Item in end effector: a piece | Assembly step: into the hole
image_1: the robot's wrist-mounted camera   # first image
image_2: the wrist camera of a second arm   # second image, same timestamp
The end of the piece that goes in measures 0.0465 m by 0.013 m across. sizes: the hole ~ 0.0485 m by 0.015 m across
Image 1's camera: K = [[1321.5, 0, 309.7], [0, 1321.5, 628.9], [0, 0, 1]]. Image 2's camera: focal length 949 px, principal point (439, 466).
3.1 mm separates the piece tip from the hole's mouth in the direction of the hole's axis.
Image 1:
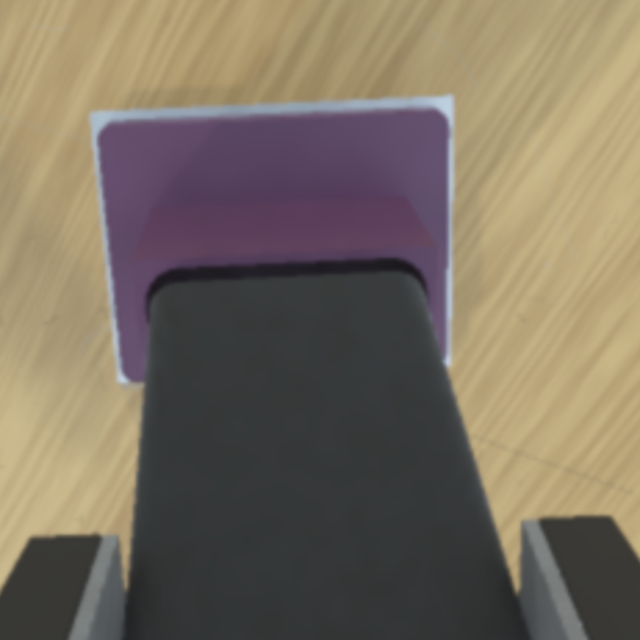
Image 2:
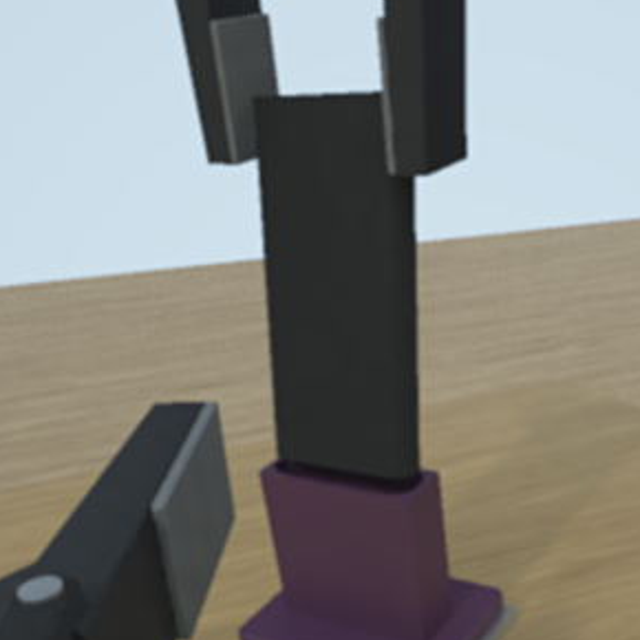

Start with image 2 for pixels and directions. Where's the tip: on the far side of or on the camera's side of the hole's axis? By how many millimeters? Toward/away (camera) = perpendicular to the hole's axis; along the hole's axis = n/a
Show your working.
Image 2: tip at (346, 461), hole at (347, 471)
Image 1: tip at (287, 313), hole at (287, 306)
Let g be the gap along the axis, d the offset away from image 2's camera, and s the offset to the right in image 2
s ≈ 0.2 mm
In image 2 it looks 2.9 mm out along the axis: 0.89 g + 0.46 d = 2.9
In image 1 it looks 1.1 mm out along the axis: 0.23 g + 0.81 d + 0.54 s = 1.1
Solving: g = 3.1 mm, d = 0.4 mm
Final answer: Far side, 0.4 mm

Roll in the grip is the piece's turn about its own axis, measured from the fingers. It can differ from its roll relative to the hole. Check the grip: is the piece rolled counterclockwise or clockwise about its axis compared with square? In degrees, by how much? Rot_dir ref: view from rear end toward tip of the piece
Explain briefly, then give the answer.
Across its tip, its midline runs from (282, 450) to (415, 473)
Square in the fingers, that would run from (282, 450) to (415, 473)
So it's rolled about 0°
Final answer: 0°

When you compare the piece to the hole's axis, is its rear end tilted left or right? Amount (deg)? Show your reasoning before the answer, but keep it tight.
Tip at (346, 461)
50 mm back along its center line: (339, 288)
If it were straight, that would be at (321, 296)
The difference has a component of 19.2 px right
At about 3.71 px/mm, that's 19.2 / 3.71 = 5.2 mm
Its rear end leans asin(5.2 / 50) = 6° that way, so its tip points left
Final answer: Right, 6°

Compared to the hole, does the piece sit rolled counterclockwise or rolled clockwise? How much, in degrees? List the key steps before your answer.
Across its tip, its midline runs from (282, 450) to (415, 473)
Matched to the hole, that would run from (282, 450) to (415, 473)
So it's rolled about 0°
Final answer: 0°

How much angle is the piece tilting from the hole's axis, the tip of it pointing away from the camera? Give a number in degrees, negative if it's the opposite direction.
-9

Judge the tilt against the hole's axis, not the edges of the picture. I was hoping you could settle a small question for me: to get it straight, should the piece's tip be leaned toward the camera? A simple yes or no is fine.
No

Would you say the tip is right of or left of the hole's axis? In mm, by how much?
Right, 0.2 mm
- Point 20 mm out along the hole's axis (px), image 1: (290, 337)
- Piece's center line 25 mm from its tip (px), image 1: (295, 381)
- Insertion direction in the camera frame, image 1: [-0.04, -0.46, 0.89]
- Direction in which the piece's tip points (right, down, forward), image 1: [-0.06, -0.61, 0.79]
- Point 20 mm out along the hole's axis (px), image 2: (337, 409)
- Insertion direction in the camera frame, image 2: [0.09, 0.88, 0.47]
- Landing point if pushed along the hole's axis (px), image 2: (347, 471)
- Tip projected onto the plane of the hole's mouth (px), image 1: (287, 308)
